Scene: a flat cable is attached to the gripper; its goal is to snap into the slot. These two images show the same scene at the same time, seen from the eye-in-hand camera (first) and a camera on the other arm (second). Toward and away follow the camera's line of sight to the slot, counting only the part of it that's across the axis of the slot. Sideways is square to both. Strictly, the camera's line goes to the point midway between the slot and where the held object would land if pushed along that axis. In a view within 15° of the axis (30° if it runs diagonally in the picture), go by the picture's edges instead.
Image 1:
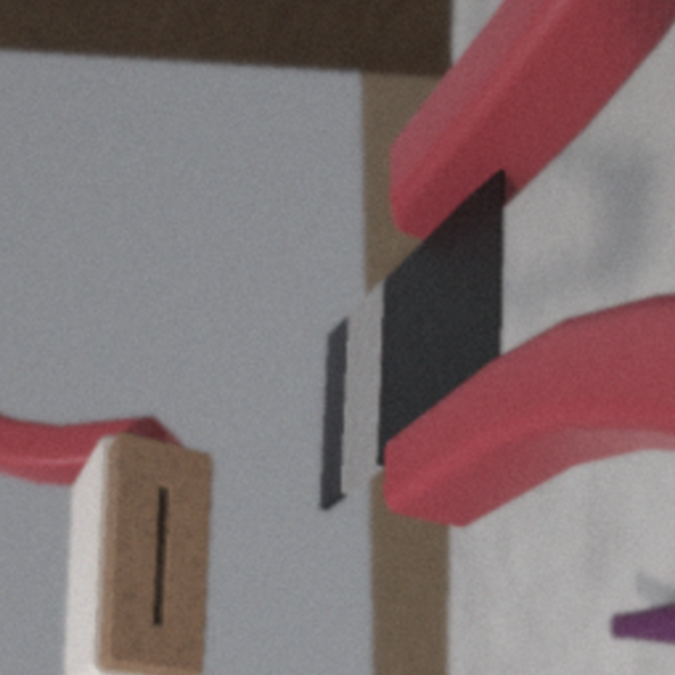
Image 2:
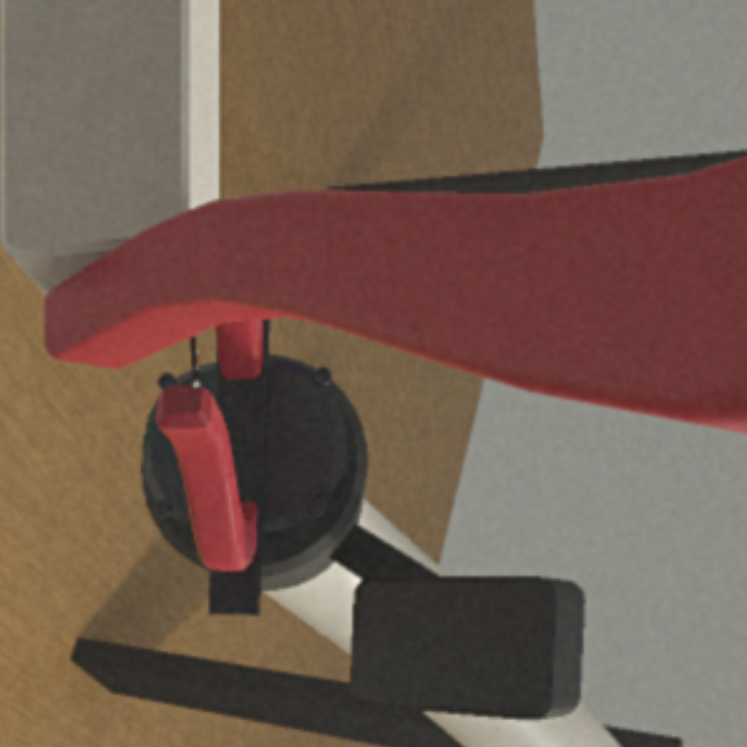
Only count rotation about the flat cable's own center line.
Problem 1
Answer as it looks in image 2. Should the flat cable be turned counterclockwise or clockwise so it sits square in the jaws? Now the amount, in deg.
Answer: Clockwise, 6°
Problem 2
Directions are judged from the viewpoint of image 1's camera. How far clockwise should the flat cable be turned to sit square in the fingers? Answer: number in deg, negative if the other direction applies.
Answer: -6
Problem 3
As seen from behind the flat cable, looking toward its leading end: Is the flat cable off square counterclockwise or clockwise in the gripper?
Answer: Clockwise
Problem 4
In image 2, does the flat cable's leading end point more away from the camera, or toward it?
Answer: Toward
